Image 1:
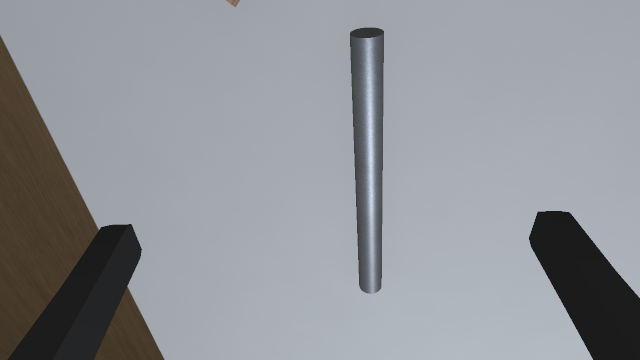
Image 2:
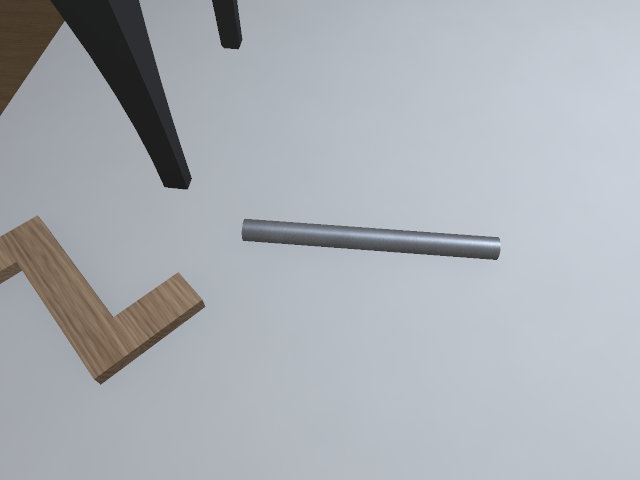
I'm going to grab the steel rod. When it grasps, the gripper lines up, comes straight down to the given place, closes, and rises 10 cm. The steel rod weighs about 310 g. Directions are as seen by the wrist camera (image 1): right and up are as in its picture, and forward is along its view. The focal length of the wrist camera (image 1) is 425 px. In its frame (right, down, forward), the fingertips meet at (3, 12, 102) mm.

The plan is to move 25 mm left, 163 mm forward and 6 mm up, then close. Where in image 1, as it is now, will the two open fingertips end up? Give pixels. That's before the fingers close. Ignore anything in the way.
(209, 191) and (361, 186)

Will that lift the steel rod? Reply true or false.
false

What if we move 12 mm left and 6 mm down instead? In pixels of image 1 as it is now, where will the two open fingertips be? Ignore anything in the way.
(89, 259) and (484, 248)

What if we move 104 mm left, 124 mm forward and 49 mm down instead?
(42, 296) and (219, 291)

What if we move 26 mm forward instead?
(174, 225) and (489, 215)

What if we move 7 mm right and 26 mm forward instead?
(197, 225) and (515, 215)
